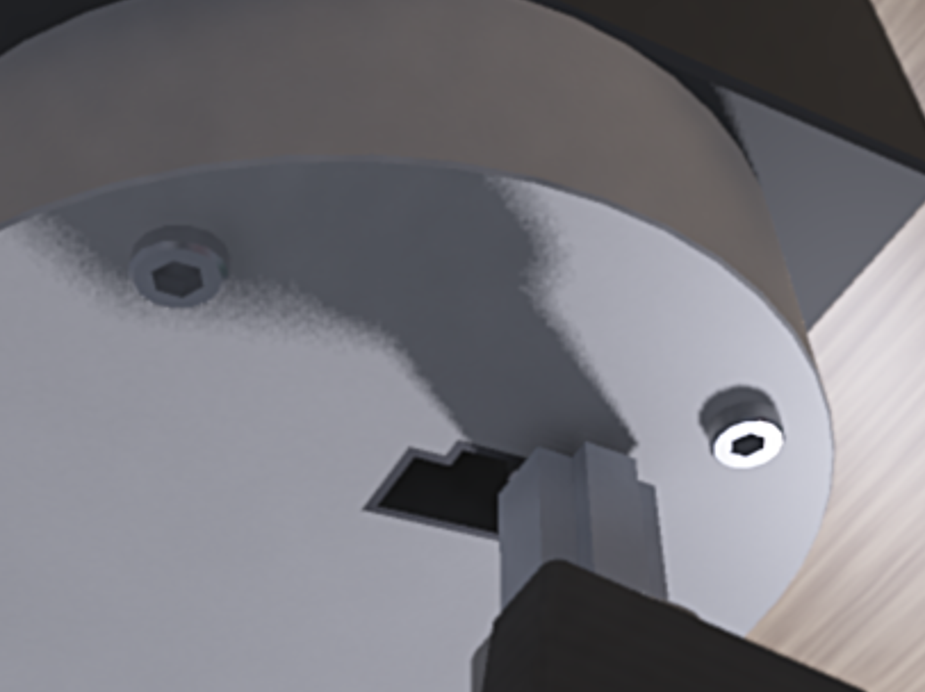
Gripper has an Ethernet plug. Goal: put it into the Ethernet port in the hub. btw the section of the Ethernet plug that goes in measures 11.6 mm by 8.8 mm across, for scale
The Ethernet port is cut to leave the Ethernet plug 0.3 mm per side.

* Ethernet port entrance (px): (459, 496)
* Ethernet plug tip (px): (577, 487)
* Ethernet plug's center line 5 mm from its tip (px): (580, 534)
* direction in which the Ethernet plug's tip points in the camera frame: [-0.14, -0.57, 0.81]
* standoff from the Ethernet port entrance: 1.7 mm
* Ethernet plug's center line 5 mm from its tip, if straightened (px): (583, 536)
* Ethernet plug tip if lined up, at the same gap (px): (460, 513)
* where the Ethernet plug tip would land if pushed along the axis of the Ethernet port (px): (575, 471)
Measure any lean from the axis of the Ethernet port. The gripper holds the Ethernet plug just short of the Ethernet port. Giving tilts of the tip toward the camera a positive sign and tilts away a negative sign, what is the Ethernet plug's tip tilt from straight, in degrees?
-3°
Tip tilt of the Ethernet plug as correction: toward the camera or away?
As correction, the tip should be tilted 3° toward the camera.
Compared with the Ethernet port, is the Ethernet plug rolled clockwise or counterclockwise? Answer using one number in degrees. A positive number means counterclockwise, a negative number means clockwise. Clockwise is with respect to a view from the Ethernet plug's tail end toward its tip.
0
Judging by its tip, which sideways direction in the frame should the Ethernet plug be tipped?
Left
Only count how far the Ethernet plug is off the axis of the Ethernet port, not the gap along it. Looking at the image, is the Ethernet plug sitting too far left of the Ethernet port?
No
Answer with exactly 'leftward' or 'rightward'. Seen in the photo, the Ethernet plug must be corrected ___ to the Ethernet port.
leftward
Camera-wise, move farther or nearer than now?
Farther
